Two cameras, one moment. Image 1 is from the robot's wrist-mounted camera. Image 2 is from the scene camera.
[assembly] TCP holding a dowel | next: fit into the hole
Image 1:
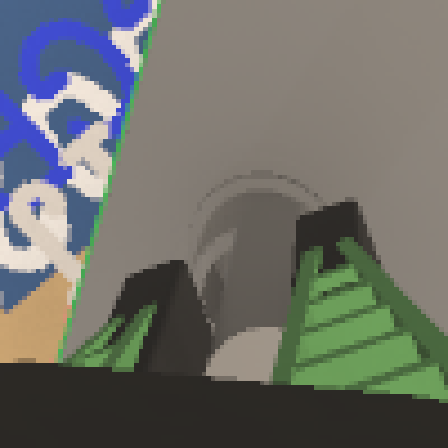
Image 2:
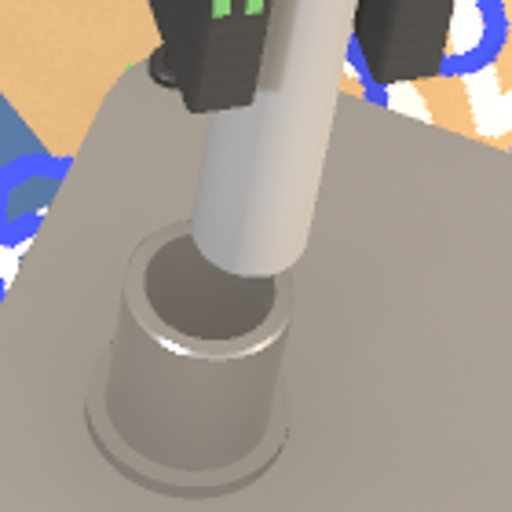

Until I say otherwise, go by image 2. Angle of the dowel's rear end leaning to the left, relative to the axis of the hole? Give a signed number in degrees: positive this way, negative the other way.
0
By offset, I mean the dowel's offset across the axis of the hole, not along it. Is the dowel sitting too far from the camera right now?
Yes
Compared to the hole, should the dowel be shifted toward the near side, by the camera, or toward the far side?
Toward the near side, 7.3 mm.
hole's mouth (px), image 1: (255, 294)
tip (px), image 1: (282, 243)
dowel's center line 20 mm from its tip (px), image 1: (277, 290)
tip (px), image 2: (249, 229)
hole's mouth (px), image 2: (209, 286)
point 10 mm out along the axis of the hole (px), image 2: (220, 228)
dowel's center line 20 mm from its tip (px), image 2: (272, 111)
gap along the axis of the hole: 1.2 mm
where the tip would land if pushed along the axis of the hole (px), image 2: (247, 236)
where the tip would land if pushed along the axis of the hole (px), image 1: (282, 241)
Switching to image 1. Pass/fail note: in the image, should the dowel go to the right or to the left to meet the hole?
To the left
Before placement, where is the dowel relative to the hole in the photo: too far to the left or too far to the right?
It's too far to the right.
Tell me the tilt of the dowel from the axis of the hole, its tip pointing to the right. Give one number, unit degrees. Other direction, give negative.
0
